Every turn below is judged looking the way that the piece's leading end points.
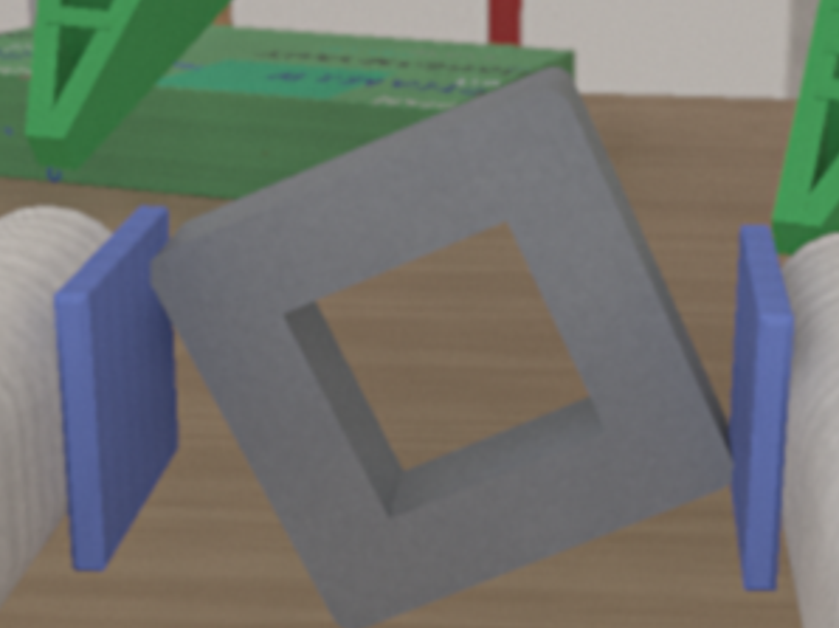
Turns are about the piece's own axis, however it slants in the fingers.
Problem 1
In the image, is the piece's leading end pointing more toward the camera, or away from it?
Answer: Away
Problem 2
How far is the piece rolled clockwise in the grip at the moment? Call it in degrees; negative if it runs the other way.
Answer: -25.3
